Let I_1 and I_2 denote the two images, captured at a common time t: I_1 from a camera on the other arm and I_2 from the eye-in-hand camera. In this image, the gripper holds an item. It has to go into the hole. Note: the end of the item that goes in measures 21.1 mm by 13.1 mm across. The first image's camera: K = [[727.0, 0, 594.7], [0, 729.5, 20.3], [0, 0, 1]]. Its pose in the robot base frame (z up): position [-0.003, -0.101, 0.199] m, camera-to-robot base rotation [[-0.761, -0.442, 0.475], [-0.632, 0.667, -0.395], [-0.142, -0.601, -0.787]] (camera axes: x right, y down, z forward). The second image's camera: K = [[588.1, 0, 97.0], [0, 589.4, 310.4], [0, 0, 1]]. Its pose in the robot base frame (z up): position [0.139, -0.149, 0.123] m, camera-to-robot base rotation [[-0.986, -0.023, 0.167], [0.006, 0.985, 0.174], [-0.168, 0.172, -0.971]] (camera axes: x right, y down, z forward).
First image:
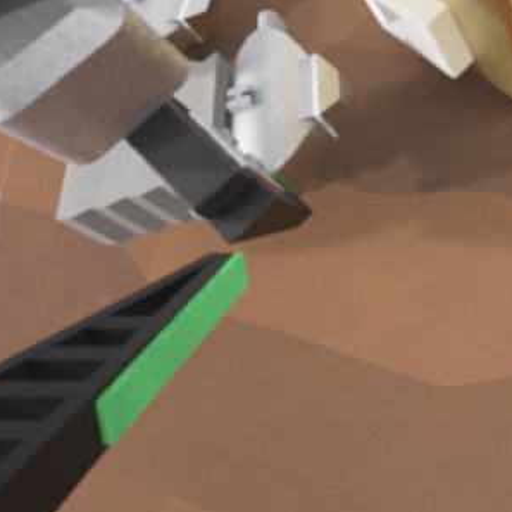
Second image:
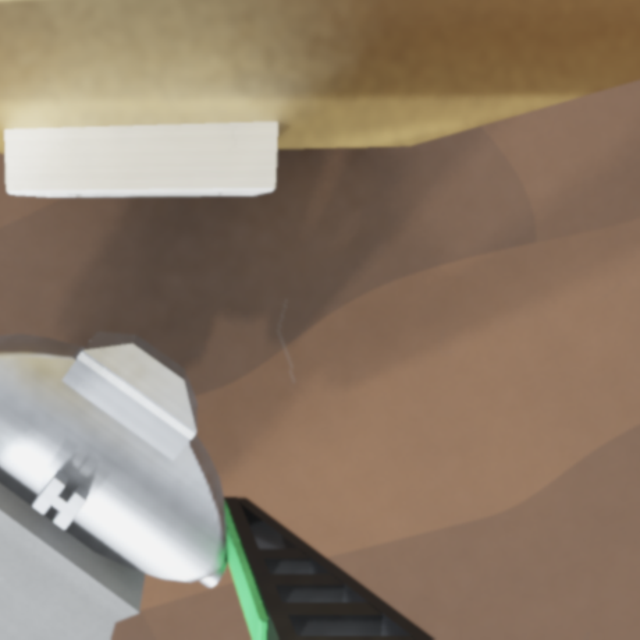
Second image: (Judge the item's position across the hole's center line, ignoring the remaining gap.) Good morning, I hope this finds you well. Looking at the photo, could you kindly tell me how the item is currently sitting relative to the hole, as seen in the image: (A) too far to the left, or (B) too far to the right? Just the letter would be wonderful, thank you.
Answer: B
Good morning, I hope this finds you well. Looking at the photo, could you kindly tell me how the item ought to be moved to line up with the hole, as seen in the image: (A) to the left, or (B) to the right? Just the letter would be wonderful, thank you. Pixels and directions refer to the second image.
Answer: A
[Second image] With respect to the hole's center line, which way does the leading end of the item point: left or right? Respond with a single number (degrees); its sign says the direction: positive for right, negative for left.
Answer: +34.5
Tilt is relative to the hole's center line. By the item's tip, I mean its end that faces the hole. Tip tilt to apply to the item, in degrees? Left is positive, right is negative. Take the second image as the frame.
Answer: +34.5°
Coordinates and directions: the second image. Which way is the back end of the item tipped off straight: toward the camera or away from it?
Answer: The back end is tipped away from the camera.
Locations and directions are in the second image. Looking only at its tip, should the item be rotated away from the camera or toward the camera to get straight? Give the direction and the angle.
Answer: Away from the camera, 4.2°
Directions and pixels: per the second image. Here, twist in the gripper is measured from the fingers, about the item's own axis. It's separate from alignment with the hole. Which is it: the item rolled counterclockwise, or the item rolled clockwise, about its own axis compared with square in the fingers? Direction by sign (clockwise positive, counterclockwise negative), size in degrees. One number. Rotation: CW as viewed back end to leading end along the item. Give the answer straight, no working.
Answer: -11.2
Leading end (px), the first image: (343, 90)
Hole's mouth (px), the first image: (402, 26)
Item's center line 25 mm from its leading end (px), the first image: (259, 116)
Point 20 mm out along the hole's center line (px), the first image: (352, 72)
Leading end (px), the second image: (159, 357)
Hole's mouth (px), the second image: (145, 194)
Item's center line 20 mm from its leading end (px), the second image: (91, 448)
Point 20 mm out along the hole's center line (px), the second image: (144, 322)
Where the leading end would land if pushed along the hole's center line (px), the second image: (161, 194)
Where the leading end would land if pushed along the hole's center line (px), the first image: (408, 30)
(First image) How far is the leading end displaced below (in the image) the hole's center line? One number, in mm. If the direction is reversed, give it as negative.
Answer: +2
